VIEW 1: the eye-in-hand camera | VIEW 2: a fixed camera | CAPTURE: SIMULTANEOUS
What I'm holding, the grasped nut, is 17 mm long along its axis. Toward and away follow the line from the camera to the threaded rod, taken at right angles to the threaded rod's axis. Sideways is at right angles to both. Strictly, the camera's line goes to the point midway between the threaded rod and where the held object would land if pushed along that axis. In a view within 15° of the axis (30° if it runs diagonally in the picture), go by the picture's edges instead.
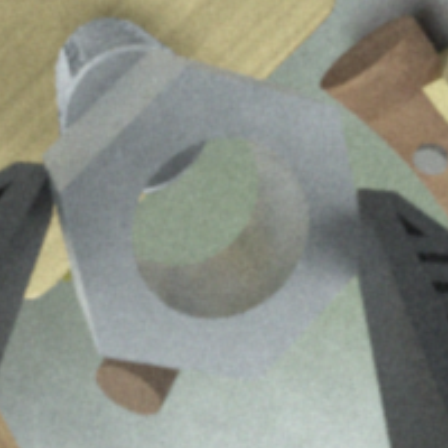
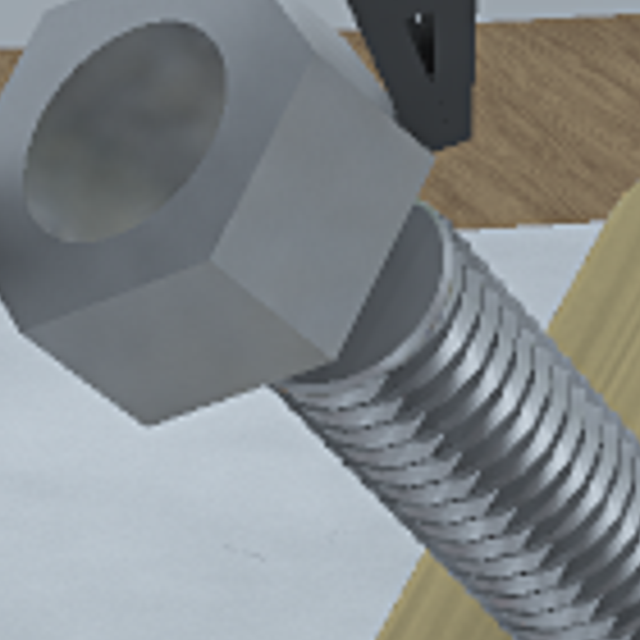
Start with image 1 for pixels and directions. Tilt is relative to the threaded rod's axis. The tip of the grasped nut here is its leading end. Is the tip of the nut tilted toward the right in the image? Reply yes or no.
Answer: no

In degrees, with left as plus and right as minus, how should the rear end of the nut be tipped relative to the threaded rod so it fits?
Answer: +6°

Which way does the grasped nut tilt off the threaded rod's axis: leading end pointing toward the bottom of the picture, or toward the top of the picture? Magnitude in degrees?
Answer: 1° up

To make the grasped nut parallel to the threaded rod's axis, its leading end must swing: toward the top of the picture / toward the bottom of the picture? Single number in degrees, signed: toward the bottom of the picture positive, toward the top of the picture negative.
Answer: 1

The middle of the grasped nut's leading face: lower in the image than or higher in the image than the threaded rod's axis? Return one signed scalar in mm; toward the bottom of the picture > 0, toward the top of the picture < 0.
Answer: 8

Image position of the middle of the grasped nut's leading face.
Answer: (183, 187)

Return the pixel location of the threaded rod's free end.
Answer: (137, 120)

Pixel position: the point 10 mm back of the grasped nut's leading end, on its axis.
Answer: (205, 210)

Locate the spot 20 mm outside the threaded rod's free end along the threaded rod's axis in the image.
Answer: (155, 153)

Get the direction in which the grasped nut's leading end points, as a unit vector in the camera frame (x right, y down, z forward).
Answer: [-0.29, -0.09, 0.95]

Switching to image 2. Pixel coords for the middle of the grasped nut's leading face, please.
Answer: (248, 233)

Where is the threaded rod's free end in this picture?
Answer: (343, 287)

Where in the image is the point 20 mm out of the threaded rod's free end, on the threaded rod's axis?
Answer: (221, 154)

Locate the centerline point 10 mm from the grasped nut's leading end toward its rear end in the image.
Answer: (175, 173)

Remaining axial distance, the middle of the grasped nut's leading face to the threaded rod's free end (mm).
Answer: 2 mm

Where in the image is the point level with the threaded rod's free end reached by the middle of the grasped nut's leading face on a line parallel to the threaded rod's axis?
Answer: (261, 247)

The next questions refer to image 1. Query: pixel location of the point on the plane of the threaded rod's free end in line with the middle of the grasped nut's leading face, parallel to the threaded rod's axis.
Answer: (180, 183)
